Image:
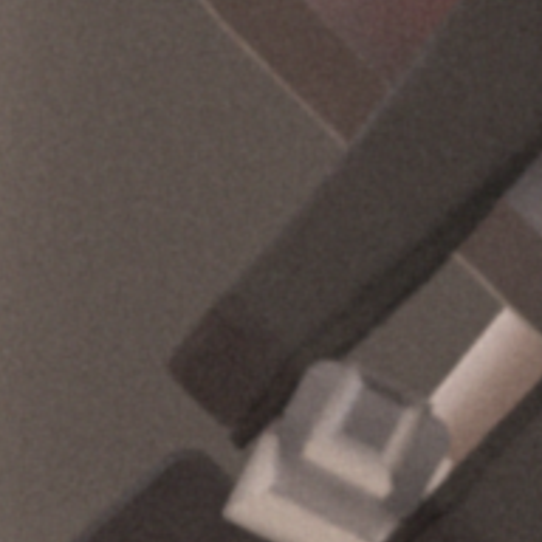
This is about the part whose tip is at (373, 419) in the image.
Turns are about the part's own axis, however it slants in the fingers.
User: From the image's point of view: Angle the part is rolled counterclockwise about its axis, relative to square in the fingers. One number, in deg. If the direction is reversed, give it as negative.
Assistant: 16.8
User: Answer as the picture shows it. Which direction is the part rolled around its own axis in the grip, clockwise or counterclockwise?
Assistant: counterclockwise
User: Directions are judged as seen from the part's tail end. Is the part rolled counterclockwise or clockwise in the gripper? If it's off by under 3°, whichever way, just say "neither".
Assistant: clockwise
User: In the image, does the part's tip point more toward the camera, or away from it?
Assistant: toward
